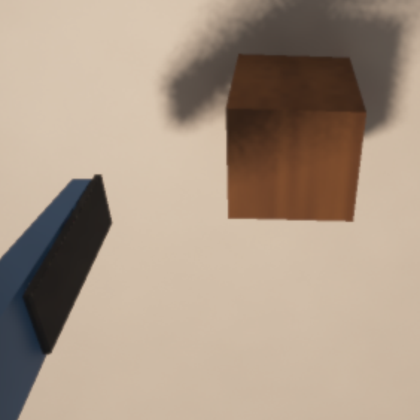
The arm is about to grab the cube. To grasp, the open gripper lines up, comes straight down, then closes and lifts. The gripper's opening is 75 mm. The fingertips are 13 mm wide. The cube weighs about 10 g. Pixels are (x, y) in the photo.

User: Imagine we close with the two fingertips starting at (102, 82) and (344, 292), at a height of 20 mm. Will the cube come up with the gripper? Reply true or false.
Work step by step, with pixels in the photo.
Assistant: Way in: clear.
The fingers overlap it by 6 mm from their tips.
They only catch its edge, so the first finger pushes it aside.
Answer: false
